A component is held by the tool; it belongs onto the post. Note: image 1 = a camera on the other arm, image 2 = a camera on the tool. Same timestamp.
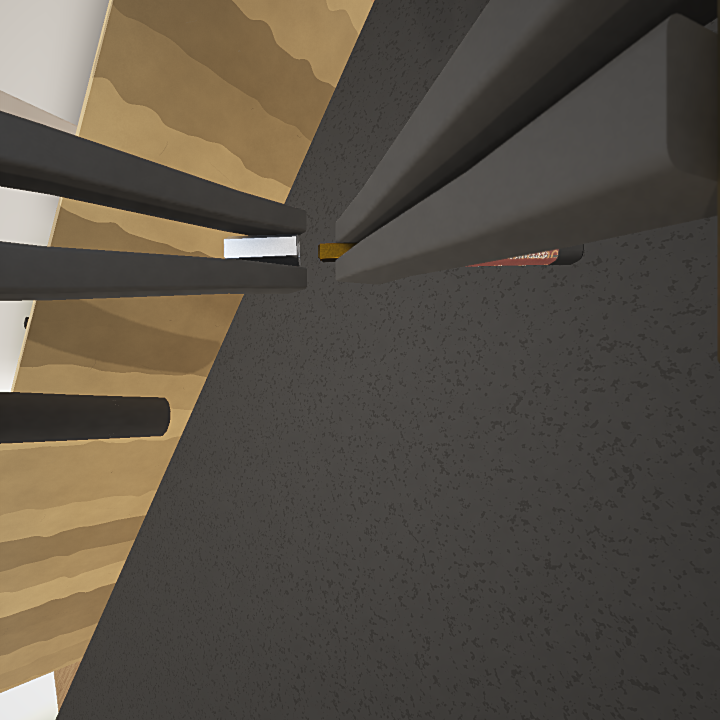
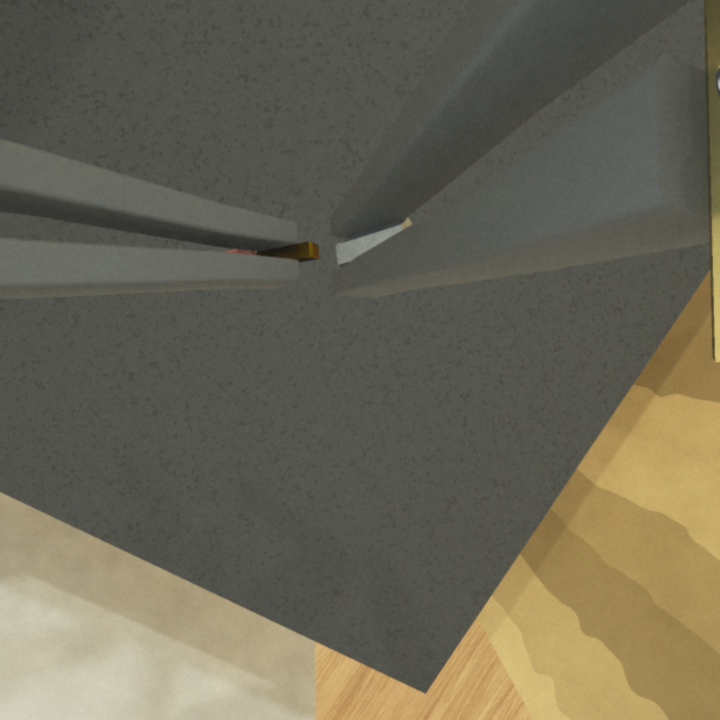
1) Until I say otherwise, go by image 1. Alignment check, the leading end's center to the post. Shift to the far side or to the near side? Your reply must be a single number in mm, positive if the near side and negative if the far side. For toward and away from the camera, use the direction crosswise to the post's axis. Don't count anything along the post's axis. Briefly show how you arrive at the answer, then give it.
Image 1: leading end at (298, 251), post at (319, 253)
Image 2: leading end at (346, 257), post at (315, 250)
Let g be the gap along the axis, d the offset away from image 1's camera, and s the offset downward in image 1
s ≈ -1.0 mm
In image 1 it looks 8.8 mm out along the axis: 0.98 g - 0.19 d = 8.8
In image 2 it looks 11.9 mm out along the axis: 0.84 g + 0.46 d + 0.3 s = 11.9
Solving: g = 10.4 mm, d = 7.5 mm
So: 7.5
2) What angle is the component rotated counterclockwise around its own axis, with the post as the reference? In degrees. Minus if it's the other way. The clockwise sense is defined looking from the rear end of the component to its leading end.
-27
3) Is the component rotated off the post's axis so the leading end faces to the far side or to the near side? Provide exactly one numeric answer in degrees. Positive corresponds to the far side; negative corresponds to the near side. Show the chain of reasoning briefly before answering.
Leading end at (298, 251)
30 mm back along its center line: (229, 253)
If it were straight, that would be at (232, 252)
The difference has a component of 3.8 px to the near side
At about 0.92 px/mm, that's 3.8 / 0.92 = 4.1 mm
Its rear end leans asin(4.1 / 30) = 8° that way, so its leading end points to the far side
So: 8
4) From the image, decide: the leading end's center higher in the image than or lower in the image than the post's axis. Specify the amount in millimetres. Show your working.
Leading end at (298, 251), post at (319, 253)
Gap along the axis ≈ 10.4 mm
Pushed straight on, it lands at (322, 250)
Its miss has a component of 2.5 px toward the top of the picture
Scale that way ≈ 2.44 px/mm
Offset = 2.5 / 2.44 = 1.0 mm
So: higher, 1.0 mm
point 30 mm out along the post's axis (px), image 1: (249, 254)
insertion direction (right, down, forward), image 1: [1.00, 0.00, -0.09]
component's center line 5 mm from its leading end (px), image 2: (356, 254)
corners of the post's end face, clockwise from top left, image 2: (311, 242), (319, 245), (319, 257), (312, 255)
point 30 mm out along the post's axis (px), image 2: (381, 237)
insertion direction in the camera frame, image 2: [-0.88, 0.02, 0.48]
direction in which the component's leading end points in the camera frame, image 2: [-0.81, 0.07, 0.59]
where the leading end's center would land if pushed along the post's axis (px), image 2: (325, 260)
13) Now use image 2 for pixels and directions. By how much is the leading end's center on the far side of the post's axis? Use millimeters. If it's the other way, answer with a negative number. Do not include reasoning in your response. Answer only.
5.9
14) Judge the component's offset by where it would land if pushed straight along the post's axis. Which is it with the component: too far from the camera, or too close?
Too far from the camera, 5.9 mm.
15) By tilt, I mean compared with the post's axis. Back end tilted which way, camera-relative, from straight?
Toward the camera.
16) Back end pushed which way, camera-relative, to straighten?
Away from the camera.
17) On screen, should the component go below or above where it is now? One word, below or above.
above
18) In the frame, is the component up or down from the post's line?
It's down from the line in the frame.
